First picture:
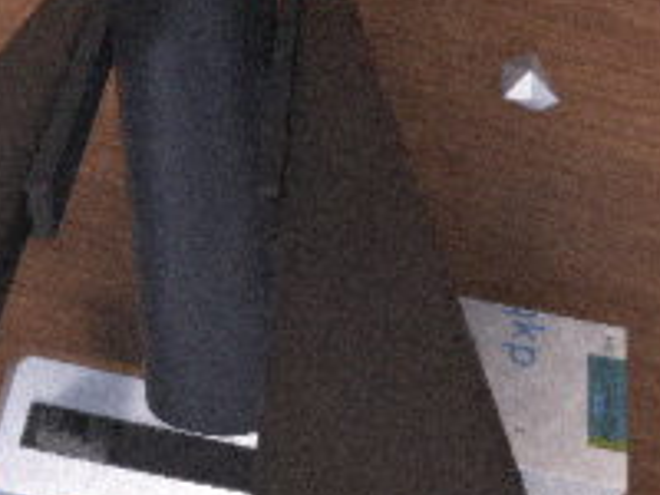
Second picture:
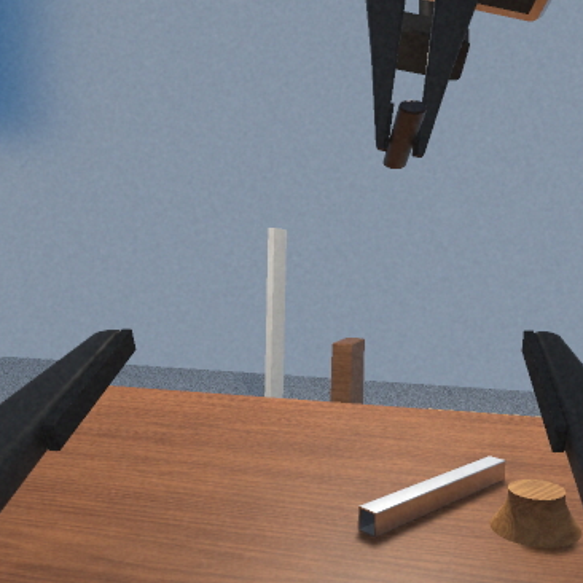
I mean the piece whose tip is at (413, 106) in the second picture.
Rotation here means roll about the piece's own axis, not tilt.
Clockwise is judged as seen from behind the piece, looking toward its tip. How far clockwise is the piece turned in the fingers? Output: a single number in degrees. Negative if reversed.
7
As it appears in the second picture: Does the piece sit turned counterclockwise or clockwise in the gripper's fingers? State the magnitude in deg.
counterclockwise, 7 degrees
